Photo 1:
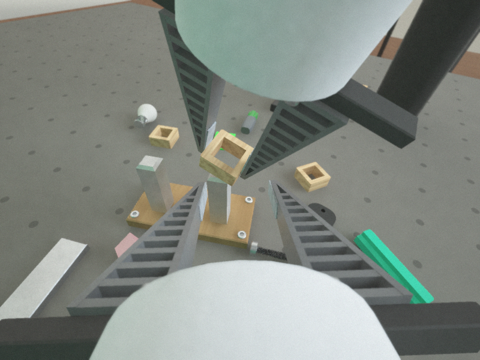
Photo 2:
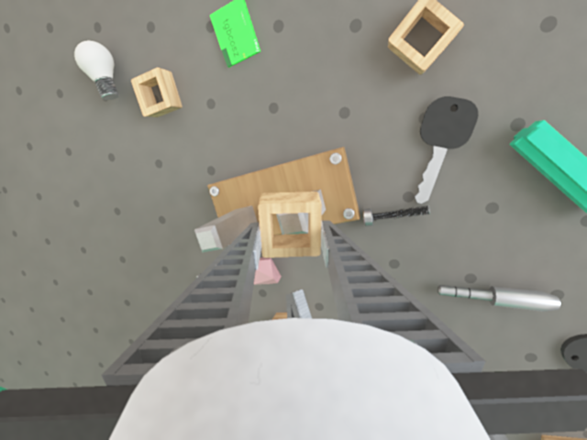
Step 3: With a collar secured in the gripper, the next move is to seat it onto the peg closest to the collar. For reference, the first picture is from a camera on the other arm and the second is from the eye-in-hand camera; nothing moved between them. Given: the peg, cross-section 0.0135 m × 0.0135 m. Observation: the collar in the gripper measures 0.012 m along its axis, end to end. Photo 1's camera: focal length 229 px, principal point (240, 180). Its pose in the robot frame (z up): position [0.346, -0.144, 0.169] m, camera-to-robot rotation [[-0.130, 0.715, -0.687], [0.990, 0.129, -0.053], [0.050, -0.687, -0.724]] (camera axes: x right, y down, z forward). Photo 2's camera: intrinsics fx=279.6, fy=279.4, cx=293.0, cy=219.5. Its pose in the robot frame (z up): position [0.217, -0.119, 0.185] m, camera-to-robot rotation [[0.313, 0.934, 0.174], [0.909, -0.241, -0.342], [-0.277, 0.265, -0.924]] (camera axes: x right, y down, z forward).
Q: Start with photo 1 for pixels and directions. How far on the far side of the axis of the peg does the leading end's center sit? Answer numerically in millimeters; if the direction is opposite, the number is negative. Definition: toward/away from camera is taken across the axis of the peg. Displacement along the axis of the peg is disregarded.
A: 2.9

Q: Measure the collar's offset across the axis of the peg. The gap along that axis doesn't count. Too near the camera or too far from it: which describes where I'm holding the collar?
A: Too far from it.

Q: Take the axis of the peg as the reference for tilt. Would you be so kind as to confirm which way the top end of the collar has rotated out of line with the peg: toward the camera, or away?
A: Toward

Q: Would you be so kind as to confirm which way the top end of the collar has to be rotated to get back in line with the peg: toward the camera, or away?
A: Away

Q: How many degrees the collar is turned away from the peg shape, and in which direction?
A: 16° clockwise

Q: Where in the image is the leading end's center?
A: (225, 162)

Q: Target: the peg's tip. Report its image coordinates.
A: (219, 172)

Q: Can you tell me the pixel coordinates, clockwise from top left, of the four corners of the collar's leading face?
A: (218, 140), (250, 159), (232, 186), (198, 165)

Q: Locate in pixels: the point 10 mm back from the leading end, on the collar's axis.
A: (228, 154)

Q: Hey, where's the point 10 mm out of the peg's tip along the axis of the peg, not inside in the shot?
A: (219, 161)

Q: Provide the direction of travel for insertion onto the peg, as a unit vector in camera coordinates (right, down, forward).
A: [-0.05, 0.69, 0.72]

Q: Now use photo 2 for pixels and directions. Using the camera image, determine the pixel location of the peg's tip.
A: (290, 223)

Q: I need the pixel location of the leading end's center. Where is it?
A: (290, 218)

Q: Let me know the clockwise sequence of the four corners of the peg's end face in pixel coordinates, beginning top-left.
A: (279, 215), (297, 211), (302, 230), (284, 234)

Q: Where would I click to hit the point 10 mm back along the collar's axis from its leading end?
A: (290, 228)

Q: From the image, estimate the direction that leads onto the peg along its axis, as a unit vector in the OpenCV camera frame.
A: [0.28, -0.26, 0.92]

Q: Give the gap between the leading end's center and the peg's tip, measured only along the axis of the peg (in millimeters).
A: 6.5

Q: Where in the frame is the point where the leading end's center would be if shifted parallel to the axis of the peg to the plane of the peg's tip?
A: (294, 214)

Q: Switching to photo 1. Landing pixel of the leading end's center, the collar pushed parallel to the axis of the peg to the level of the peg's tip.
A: (225, 169)

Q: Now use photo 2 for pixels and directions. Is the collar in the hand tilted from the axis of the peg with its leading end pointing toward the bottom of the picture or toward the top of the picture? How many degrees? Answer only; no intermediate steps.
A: 10° up

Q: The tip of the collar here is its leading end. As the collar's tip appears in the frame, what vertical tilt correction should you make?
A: Tip tilted down

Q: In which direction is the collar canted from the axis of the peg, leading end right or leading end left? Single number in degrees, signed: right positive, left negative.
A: -17

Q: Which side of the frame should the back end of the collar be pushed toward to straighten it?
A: Left
